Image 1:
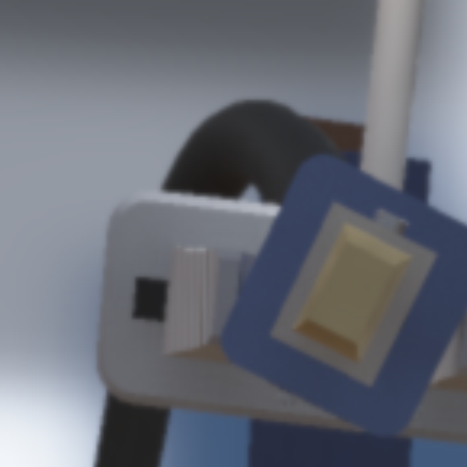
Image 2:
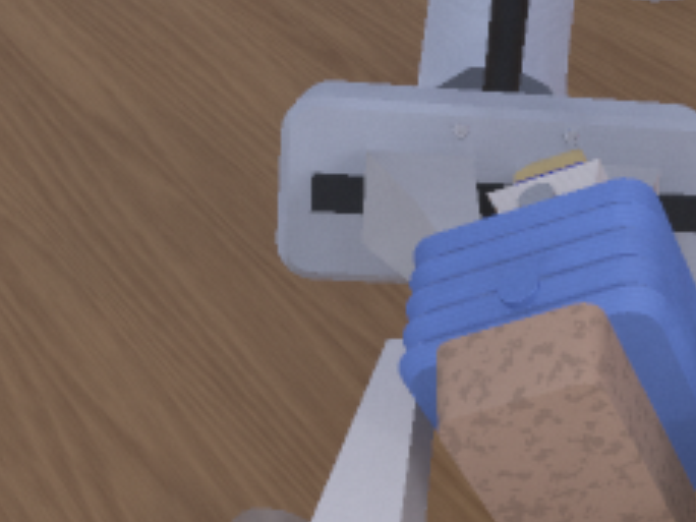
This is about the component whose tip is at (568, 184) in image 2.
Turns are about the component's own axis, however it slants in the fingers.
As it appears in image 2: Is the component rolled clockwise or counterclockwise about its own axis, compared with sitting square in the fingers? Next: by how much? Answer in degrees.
20 degrees counterclockwise

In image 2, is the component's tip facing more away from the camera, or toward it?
away

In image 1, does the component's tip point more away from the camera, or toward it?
toward

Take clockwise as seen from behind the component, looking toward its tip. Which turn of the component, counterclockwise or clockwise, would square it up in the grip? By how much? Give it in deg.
20 degrees clockwise
